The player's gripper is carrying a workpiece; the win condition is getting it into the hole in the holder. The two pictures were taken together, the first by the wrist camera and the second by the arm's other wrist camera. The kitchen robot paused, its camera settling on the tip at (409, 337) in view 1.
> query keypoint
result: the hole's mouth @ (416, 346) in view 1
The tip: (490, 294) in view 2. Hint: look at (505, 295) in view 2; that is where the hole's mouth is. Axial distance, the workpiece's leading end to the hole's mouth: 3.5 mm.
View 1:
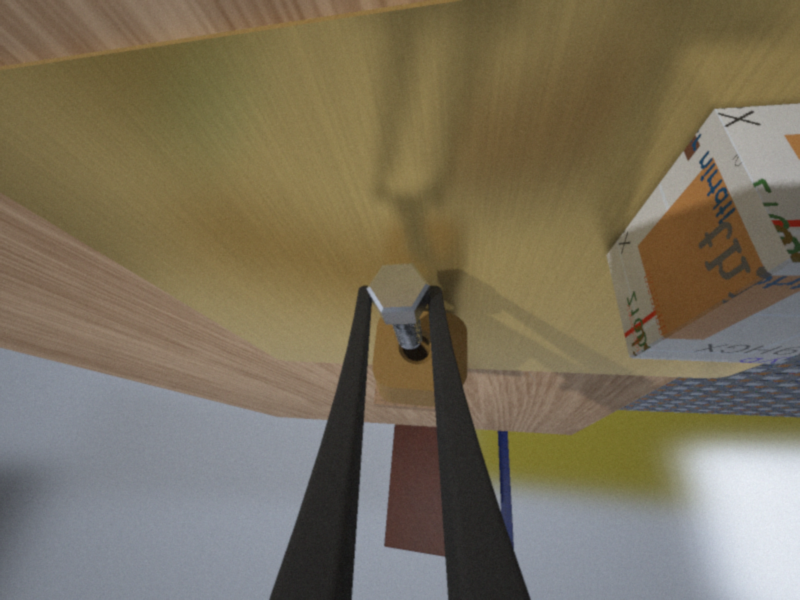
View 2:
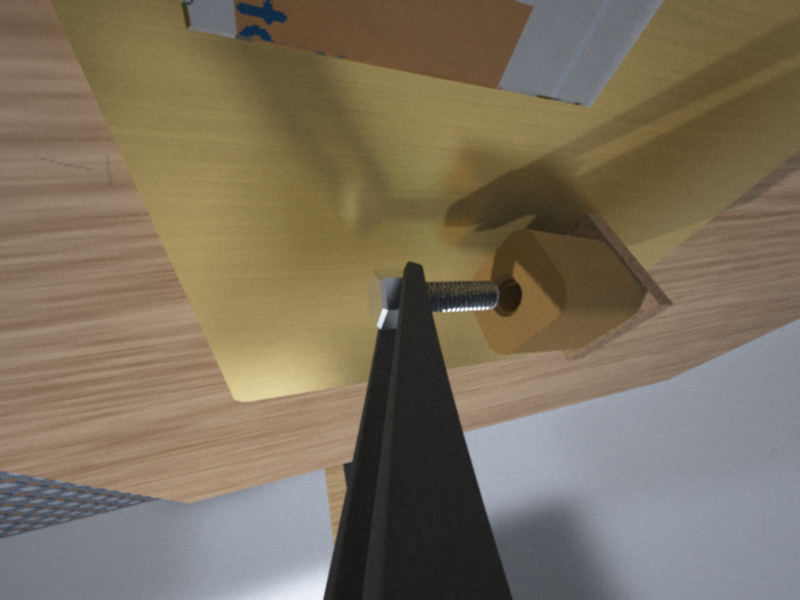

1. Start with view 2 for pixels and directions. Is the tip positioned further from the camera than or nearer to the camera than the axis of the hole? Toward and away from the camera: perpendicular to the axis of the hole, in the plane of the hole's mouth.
Further

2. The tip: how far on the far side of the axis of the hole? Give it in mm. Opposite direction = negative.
+4.5

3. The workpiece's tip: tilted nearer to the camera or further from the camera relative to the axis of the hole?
Nearer

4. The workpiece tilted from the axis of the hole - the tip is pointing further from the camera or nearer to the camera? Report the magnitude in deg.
6° nearer
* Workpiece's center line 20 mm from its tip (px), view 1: (405, 320)
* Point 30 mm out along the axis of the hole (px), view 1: (420, 321)
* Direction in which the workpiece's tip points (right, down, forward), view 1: [0.11, 0.46, 0.88]
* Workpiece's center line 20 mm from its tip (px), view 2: (447, 296)
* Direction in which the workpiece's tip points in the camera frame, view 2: [0.93, -0.04, 0.36]
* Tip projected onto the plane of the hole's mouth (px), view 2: (497, 295)
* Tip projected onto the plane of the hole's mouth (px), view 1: (409, 340)
